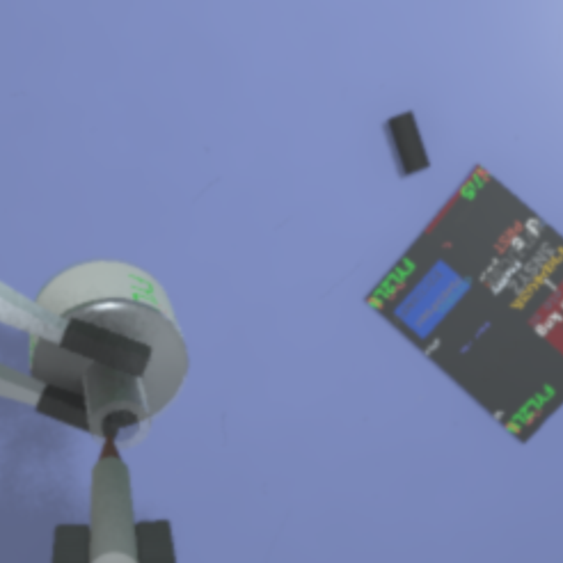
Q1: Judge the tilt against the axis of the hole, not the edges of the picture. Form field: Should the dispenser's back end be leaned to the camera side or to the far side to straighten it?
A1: The back end should be leaned 15° to the far side.

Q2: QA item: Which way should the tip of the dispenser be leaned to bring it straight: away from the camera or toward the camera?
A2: The tip should be leaned 15° toward the camera.

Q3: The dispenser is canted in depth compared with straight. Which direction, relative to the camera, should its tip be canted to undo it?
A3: Toward the camera

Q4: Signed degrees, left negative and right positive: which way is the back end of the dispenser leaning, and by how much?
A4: -2°

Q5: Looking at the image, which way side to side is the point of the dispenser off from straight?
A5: Right

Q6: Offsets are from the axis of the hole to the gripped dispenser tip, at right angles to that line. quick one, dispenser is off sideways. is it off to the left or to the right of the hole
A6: to the left

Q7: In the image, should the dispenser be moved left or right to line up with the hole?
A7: Right

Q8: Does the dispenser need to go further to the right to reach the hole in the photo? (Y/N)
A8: Y
